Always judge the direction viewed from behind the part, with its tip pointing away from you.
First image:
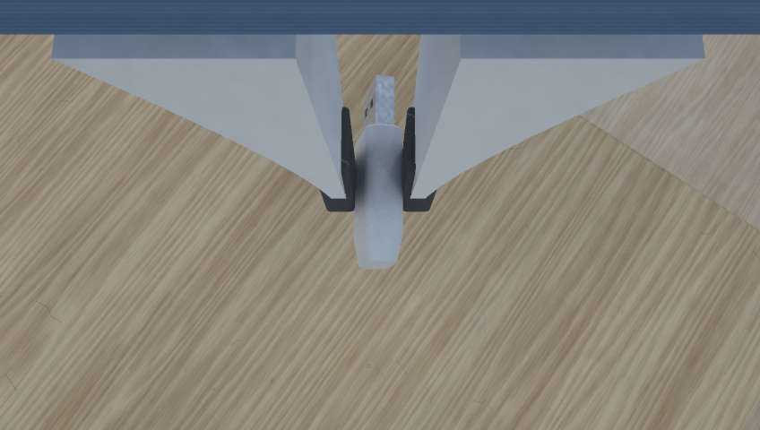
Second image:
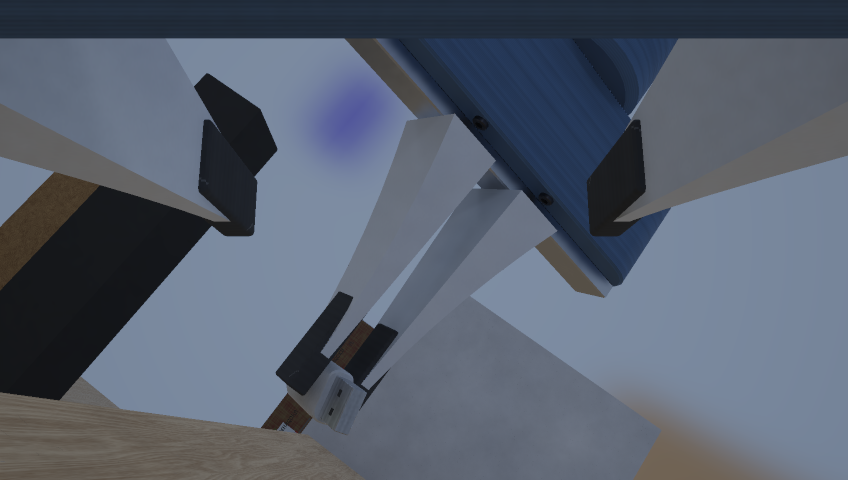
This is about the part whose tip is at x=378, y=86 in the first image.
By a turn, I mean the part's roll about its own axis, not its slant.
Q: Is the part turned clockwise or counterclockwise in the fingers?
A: clockwise
